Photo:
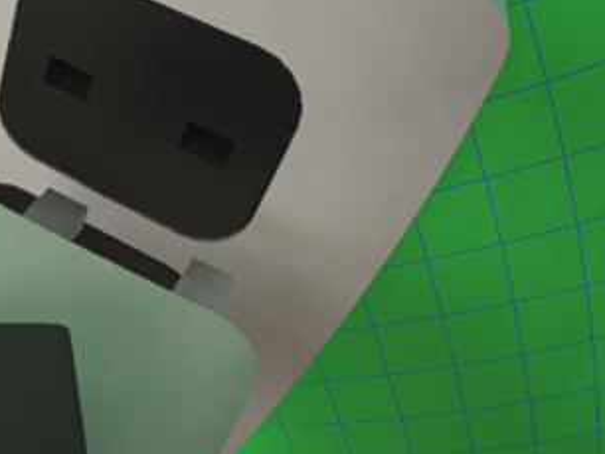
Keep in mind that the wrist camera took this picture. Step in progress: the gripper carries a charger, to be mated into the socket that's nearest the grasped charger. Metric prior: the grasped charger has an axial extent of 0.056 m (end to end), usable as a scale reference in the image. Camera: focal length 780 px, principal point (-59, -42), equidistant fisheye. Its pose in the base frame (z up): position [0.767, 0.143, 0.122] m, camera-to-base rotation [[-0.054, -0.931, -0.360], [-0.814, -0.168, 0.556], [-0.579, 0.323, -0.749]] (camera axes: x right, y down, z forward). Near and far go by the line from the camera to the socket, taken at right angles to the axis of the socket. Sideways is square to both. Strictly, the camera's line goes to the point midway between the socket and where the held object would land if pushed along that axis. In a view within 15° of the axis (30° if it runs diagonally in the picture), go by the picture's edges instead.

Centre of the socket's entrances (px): (135, 111)
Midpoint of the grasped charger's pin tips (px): (138, 240)
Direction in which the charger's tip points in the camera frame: [0.60, -0.33, 0.73]
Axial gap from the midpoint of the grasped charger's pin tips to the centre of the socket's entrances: 12.1 mm
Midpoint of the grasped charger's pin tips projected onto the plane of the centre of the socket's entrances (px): (171, 190)
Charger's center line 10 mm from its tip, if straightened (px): (105, 287)

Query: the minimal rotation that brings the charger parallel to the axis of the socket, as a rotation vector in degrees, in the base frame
[1, 0, 0]

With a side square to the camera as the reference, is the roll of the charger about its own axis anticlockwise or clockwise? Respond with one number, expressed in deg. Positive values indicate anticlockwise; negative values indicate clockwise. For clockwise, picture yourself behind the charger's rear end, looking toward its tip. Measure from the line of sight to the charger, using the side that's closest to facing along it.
+12

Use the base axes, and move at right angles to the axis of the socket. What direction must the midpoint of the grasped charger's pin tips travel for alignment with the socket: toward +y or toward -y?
+y

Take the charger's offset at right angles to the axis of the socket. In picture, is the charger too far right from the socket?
Yes

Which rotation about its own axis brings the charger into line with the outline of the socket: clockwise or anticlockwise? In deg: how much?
3° clockwise

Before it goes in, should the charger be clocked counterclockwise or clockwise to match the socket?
clockwise

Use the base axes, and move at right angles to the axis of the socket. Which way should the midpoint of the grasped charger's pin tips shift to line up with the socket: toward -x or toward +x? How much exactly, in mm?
11.8 mm +x

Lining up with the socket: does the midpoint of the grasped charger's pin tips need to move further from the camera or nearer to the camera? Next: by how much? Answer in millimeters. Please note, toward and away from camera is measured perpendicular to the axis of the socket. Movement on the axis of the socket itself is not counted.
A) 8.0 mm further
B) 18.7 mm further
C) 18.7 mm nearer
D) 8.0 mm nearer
D

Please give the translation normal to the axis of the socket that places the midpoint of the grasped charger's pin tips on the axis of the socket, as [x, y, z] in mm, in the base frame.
[11.8, 6.6, 0.0]
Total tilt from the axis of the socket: 1°
